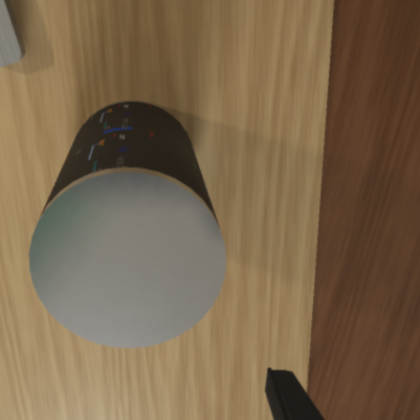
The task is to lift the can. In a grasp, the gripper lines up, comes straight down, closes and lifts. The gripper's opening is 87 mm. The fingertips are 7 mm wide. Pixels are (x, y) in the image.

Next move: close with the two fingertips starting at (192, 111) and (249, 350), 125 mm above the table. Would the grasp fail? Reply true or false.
true
